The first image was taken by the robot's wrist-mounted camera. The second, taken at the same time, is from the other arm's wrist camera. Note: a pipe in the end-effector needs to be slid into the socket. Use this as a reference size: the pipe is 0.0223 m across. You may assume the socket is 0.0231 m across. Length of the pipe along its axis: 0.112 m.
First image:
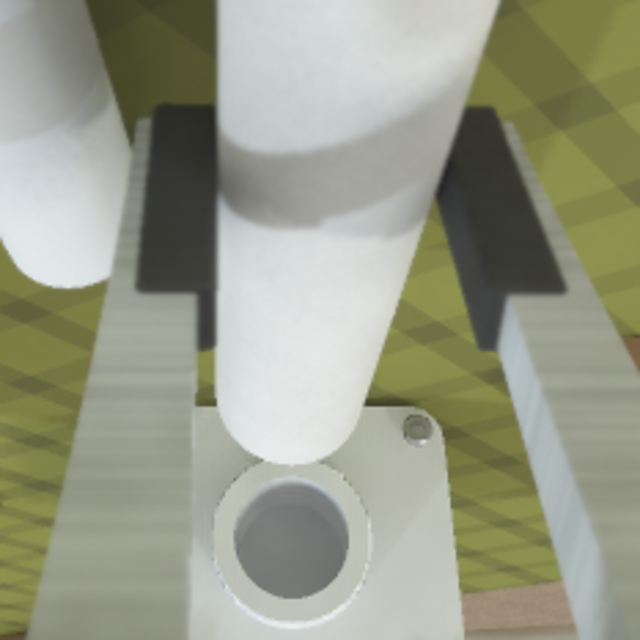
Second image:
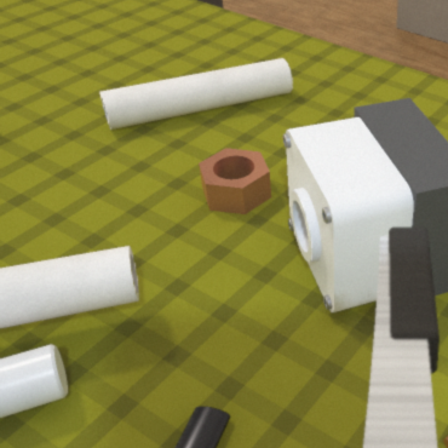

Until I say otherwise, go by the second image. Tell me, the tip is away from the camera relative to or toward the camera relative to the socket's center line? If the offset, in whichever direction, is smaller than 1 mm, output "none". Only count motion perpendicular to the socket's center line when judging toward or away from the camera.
Away
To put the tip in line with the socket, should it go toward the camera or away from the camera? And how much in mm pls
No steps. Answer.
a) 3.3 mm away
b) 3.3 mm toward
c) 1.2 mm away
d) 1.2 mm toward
b
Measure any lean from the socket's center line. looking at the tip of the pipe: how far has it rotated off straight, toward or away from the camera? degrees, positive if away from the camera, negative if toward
-2°
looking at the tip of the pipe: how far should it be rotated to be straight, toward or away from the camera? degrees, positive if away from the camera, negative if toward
+2°
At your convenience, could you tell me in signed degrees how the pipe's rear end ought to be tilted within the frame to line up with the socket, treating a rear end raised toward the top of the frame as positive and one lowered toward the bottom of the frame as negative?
-3°
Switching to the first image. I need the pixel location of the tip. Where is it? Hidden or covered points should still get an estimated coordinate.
[289, 389]
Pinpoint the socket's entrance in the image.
[291, 535]
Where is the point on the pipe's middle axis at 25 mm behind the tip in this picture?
[299, 324]
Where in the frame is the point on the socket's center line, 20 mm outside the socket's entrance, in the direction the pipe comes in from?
[290, 509]
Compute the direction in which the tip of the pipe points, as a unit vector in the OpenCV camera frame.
[-0.01, 0.59, 0.81]
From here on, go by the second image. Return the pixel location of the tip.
[134, 273]
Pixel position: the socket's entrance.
[300, 226]
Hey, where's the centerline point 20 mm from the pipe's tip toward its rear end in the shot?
[79, 283]
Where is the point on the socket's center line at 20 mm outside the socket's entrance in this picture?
[254, 236]
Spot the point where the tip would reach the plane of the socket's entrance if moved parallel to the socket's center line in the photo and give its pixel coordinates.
[300, 234]
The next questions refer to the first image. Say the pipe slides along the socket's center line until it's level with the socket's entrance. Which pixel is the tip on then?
[290, 510]
